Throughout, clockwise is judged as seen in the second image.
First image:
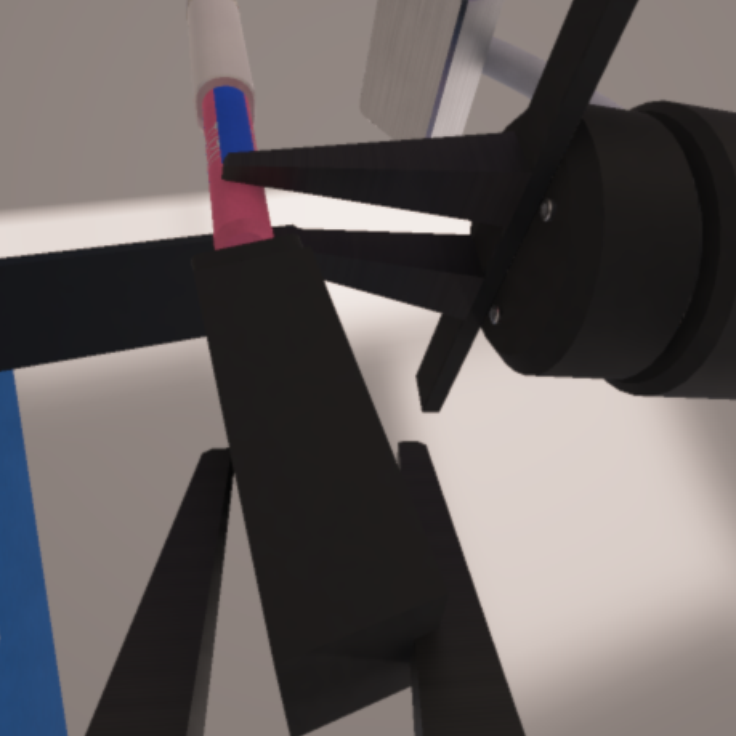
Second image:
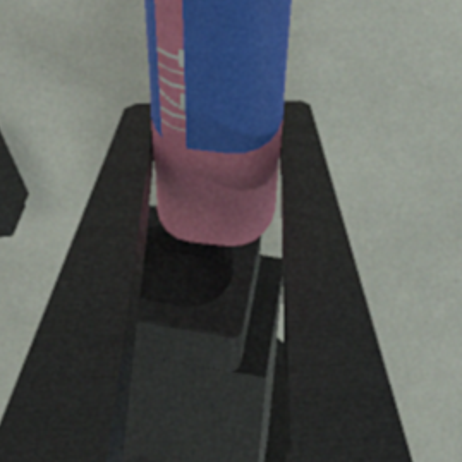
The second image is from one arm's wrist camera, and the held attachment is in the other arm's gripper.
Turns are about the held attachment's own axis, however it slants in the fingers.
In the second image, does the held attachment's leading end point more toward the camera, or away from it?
Toward
